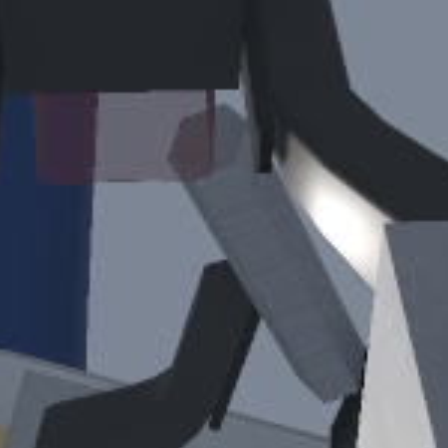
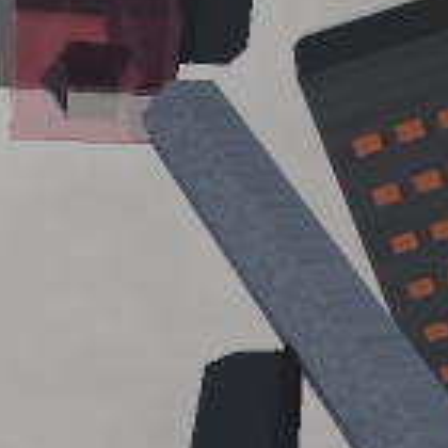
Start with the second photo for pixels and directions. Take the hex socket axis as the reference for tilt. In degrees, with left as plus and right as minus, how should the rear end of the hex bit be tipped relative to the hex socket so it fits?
+17.9°
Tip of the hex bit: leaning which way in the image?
Left
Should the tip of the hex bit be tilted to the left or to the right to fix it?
The tip should be tilted to the right.
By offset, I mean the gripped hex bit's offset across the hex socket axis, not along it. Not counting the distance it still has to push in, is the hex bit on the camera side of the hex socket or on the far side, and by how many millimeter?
On the far side, 1.6 mm.
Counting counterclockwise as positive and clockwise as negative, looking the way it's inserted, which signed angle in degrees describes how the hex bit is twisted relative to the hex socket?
-7.2°
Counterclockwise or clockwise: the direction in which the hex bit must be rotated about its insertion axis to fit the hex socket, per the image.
counterclockwise
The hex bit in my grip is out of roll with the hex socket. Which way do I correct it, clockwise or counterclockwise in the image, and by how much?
Counterclockwise, by 7.2°.
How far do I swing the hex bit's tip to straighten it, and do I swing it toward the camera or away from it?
8.7°, away from the camera
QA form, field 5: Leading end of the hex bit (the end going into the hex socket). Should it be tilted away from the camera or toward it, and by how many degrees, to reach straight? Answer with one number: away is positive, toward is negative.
8.7°
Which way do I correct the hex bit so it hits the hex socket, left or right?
left
